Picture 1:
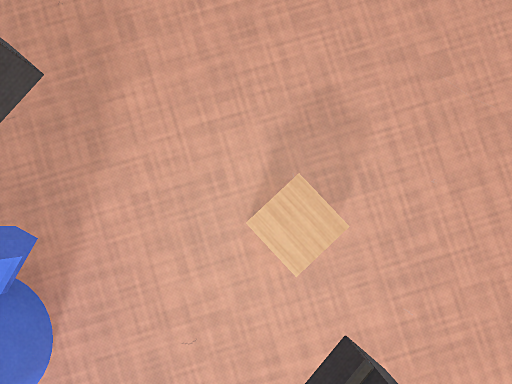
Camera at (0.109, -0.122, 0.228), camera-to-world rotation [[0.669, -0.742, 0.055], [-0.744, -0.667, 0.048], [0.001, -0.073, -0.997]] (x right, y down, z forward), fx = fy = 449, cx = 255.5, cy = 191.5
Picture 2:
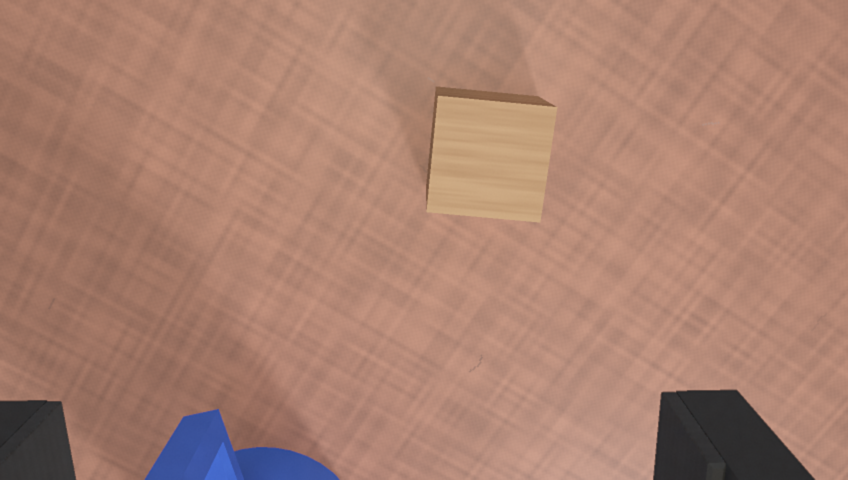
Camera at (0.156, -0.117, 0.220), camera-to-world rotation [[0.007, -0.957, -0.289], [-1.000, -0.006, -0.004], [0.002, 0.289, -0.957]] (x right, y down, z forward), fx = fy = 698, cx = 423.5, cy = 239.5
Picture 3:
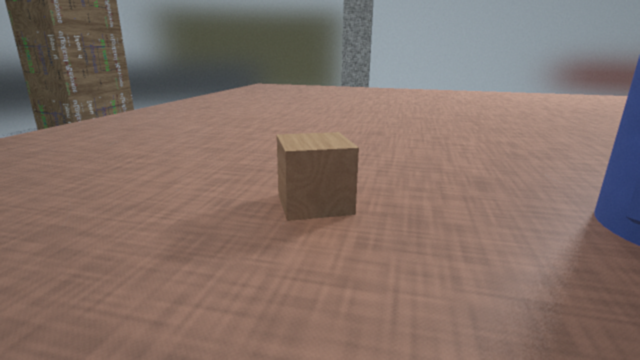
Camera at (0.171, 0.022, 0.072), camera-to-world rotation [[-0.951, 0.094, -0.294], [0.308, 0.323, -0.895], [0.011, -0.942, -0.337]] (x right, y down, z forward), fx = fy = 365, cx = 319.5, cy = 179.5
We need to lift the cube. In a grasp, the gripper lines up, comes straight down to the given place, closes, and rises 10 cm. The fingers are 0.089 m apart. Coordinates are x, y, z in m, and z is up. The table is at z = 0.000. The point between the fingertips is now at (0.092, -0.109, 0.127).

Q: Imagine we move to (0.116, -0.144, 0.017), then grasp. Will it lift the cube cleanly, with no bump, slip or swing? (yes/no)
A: yes
